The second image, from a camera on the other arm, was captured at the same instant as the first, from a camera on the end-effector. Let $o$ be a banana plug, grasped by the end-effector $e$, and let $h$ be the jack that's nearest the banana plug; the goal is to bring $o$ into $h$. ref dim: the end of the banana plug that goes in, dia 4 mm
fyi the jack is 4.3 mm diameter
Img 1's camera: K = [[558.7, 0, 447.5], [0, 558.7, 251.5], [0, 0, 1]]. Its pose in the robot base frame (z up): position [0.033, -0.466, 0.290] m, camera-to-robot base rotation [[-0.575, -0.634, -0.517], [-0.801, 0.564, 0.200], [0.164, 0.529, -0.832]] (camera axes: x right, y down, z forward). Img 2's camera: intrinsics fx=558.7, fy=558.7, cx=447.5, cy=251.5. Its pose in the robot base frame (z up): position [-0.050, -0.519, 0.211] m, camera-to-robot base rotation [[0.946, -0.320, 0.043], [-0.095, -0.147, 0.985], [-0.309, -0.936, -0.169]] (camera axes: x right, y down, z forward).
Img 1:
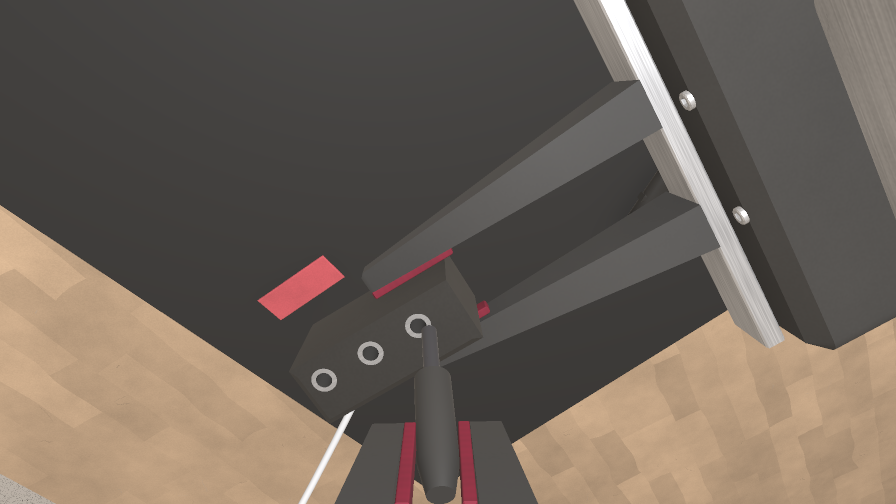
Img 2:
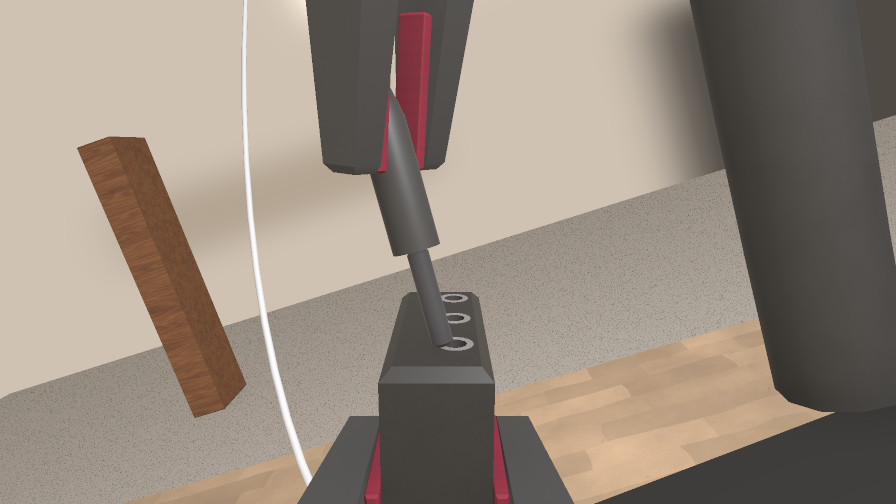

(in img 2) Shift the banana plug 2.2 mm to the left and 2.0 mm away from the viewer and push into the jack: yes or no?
No. That move goes the wrong way. Tilt the banana plug's back end 15° to the right and 6° toward the viewer, pivoting on its tip. Move the banana plug 2.2 mm to the right and 2.0 mm away from the viewer. Then guide it straight in.

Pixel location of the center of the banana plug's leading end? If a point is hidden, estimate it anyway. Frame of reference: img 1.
[428, 329]

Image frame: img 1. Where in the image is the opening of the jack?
[418, 325]

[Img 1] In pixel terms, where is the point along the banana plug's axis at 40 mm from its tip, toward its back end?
[438, 458]

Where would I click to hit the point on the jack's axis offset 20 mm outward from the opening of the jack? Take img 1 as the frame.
[416, 361]

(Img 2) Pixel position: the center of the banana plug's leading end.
[443, 344]

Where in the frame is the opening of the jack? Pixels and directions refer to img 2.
[455, 343]

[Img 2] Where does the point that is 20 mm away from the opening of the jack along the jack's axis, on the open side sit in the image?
[455, 237]

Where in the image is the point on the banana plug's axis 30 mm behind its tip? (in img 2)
[398, 184]

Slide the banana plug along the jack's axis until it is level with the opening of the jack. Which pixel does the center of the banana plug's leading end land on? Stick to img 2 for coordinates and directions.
[443, 347]

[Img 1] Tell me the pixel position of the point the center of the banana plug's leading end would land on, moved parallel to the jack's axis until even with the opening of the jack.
[428, 328]

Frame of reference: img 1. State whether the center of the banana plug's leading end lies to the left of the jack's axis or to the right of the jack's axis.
Right

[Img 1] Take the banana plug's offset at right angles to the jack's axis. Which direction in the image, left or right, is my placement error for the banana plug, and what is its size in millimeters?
Right, 2.8 mm
